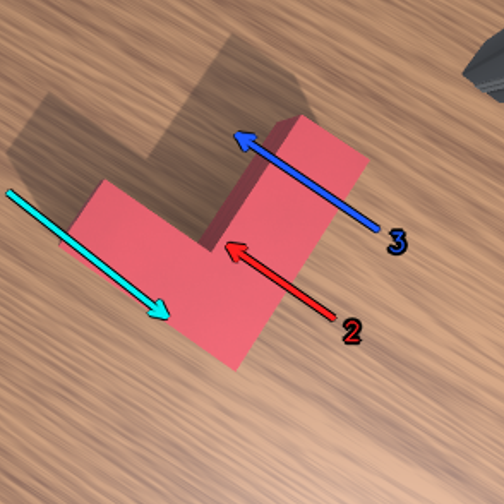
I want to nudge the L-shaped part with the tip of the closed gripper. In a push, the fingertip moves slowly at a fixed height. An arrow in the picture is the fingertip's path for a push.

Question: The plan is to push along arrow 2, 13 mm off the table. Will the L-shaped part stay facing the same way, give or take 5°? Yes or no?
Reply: Yes

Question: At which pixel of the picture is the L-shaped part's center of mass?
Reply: (214, 240)

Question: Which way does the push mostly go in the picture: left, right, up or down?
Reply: left

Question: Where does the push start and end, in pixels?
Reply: From (332, 317) to (229, 245)
